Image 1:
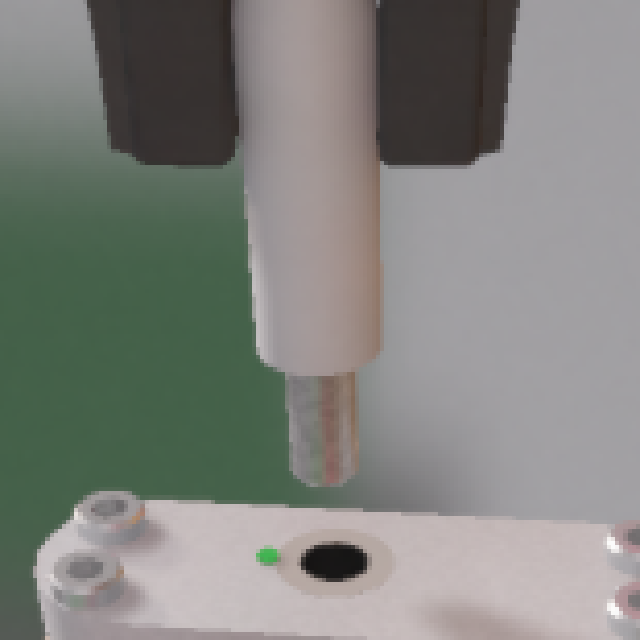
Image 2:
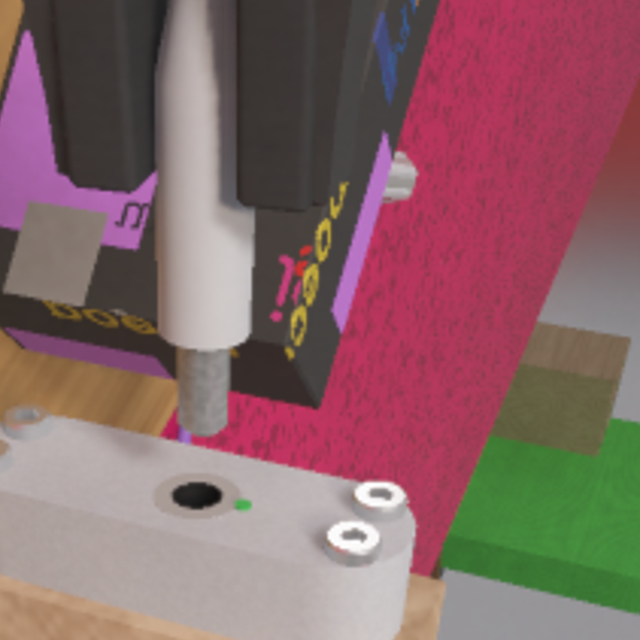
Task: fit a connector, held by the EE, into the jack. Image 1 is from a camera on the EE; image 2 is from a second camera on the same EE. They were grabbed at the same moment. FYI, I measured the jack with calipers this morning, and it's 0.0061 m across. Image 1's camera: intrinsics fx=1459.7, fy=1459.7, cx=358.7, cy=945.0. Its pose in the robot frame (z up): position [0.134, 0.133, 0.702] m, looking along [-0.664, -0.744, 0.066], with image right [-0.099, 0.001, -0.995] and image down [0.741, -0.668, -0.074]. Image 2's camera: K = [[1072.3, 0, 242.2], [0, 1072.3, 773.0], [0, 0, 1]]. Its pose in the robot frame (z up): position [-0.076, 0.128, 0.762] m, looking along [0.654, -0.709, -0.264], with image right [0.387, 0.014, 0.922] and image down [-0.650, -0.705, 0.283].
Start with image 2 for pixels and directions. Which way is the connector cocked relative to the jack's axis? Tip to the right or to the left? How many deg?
2° left
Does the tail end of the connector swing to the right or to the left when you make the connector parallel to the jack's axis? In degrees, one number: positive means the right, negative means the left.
-2
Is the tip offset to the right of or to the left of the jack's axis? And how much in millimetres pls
0.7 mm right
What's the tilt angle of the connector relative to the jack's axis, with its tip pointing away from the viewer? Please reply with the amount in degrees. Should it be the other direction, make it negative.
0
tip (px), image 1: (325, 475)
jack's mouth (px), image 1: (335, 562)
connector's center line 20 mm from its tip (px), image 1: (313, 224)
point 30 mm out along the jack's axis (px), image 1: (330, 199)
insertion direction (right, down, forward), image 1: [0.00, 0.67, 0.74]
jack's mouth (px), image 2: (197, 495)
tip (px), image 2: (202, 428)
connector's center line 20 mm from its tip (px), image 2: (205, 239)
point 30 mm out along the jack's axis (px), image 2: (192, 222)
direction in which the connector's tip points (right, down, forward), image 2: [-0.04, 0.70, 0.71]
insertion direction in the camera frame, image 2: [-0.01, 0.71, 0.71]
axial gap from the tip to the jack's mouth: 8.5 mm
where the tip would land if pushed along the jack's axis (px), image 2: (203, 495)
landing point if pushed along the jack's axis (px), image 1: (327, 564)
